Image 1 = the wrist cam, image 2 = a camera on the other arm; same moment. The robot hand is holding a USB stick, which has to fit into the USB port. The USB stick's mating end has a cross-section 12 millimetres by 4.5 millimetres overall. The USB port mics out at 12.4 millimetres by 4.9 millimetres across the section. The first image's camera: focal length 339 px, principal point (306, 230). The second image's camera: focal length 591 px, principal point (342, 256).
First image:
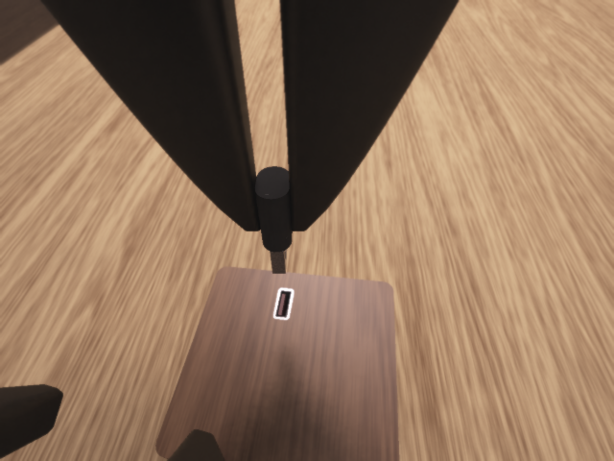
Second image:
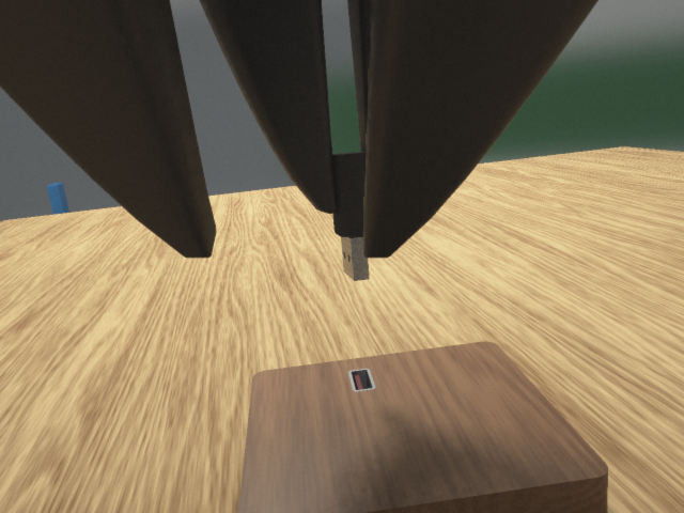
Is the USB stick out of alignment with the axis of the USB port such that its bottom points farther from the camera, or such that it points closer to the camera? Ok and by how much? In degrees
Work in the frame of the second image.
Closer, 3 degrees

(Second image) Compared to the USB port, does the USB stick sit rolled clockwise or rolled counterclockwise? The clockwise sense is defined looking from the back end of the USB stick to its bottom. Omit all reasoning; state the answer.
Counterclockwise

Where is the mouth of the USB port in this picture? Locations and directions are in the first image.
(283, 303)

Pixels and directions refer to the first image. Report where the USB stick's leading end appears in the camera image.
(280, 259)

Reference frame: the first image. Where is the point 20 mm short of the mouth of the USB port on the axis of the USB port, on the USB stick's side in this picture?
(279, 277)

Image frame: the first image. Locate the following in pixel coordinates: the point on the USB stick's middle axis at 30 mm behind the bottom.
(273, 192)

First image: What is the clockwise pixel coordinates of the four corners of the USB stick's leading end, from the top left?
(274, 246), (287, 246), (285, 274), (272, 274)

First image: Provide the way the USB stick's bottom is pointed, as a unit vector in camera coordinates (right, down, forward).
[0.00, 0.69, 0.73]

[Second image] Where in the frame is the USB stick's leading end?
(356, 275)

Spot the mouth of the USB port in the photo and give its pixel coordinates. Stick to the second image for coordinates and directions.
(361, 379)

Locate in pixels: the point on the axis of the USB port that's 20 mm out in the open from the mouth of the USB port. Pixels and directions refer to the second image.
(355, 315)

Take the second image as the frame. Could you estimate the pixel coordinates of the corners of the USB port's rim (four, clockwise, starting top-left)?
(350, 371), (366, 369), (372, 388), (355, 390)

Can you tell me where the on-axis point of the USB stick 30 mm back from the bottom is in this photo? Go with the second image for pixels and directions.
(347, 167)

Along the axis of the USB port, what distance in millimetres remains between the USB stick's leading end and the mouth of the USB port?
31.7 mm

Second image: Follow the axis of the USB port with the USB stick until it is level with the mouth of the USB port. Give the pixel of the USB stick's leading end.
(366, 379)

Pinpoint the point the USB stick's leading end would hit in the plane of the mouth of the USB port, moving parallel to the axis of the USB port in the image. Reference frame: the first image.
(286, 304)
